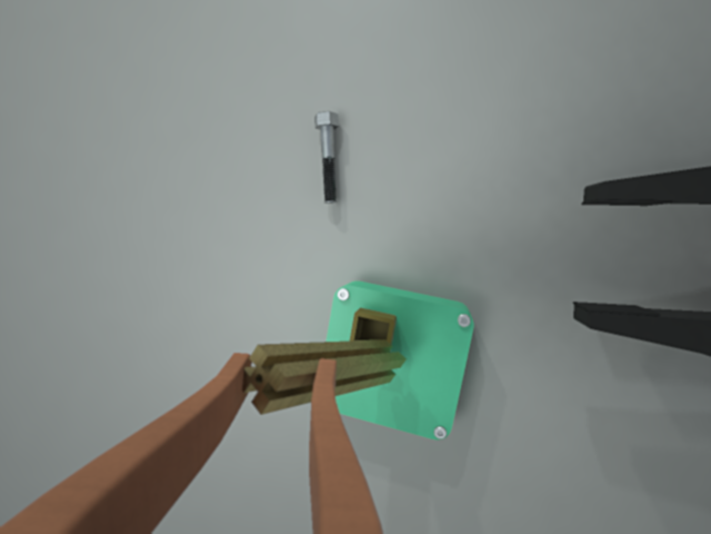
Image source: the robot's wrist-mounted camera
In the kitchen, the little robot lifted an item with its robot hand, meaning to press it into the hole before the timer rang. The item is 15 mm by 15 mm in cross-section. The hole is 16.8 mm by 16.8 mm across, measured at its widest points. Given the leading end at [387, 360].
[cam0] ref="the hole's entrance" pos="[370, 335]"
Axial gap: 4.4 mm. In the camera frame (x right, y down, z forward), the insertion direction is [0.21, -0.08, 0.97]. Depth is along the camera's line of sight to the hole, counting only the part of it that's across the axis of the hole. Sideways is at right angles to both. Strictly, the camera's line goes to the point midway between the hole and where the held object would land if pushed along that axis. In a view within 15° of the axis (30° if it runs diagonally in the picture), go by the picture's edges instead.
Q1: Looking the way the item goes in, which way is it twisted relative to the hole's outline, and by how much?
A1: Clockwise, 23°
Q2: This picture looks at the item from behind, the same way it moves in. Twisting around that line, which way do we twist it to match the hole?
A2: Counterclockwise.
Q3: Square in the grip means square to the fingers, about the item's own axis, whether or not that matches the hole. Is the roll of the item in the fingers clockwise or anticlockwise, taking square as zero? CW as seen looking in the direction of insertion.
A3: Clockwise
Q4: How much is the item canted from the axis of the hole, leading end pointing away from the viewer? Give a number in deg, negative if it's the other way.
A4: 2
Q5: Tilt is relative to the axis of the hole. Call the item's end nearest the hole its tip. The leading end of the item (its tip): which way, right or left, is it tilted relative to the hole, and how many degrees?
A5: Right, 22°
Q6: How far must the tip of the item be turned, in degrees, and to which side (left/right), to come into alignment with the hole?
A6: 22 degrees, left
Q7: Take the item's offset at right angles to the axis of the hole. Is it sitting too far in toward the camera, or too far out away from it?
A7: Too far out away from it
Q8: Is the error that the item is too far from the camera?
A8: Yes
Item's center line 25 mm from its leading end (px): [363, 364]
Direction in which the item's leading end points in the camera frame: [0.51, 0.14, 0.85]
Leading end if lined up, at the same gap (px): [369, 337]
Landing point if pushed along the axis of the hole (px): [388, 358]
